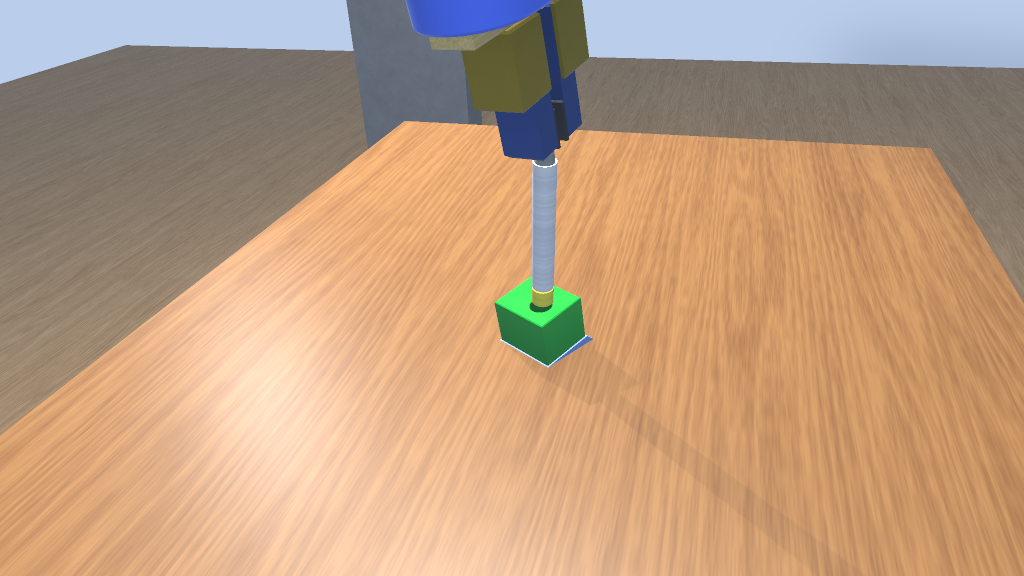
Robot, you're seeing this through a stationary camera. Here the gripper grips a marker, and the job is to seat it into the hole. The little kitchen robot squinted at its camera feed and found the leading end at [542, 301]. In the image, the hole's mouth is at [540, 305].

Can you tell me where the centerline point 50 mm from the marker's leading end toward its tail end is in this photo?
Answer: [543, 222]
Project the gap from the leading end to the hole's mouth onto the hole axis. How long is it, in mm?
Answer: 3 mm
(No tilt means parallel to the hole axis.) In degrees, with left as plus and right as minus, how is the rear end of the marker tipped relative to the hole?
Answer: -7.4°
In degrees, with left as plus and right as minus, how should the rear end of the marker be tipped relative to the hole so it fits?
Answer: +7.4°
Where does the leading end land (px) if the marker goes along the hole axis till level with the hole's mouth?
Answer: [543, 305]
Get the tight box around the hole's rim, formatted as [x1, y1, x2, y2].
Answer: [529, 298, 552, 312]
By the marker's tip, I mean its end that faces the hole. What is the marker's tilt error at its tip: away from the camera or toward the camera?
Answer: The tip is off by 3.3° away from the camera.
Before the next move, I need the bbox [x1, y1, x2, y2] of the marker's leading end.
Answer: [533, 295, 551, 307]
